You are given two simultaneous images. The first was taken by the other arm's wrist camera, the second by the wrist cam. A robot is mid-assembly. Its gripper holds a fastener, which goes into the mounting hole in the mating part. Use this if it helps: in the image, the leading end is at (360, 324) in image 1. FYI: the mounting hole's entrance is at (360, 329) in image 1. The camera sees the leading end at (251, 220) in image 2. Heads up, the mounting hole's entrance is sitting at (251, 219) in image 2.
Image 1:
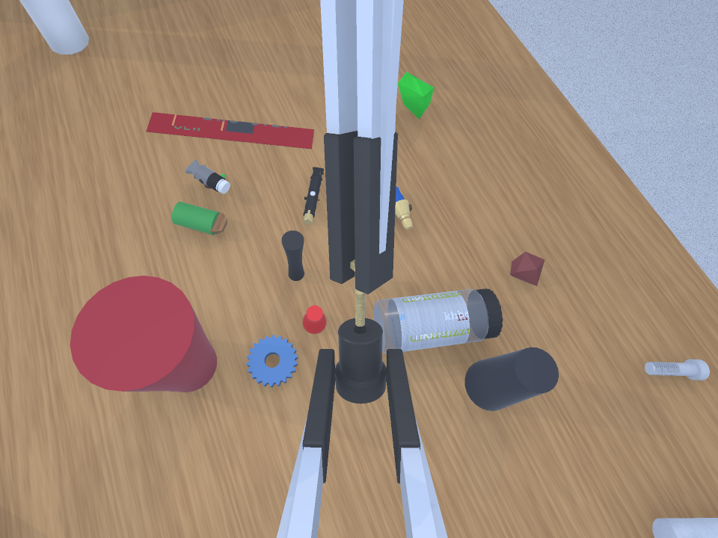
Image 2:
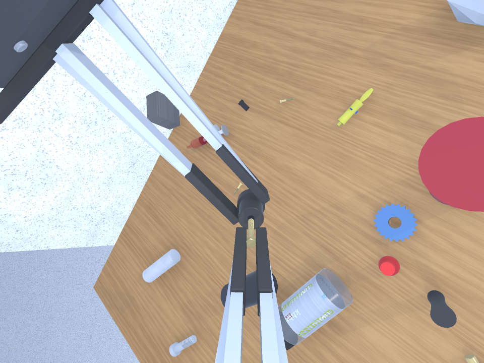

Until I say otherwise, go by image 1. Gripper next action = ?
It's lined up and straight, so guide it straight in.
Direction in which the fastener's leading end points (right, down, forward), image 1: [0.02, 0.89, 0.45]
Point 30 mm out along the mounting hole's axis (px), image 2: (251, 251)
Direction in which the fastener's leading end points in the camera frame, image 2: [0.05, -0.35, 0.94]
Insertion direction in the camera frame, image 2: [0.05, -0.35, 0.94]
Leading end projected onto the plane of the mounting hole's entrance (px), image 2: (251, 219)
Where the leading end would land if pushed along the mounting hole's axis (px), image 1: (360, 329)
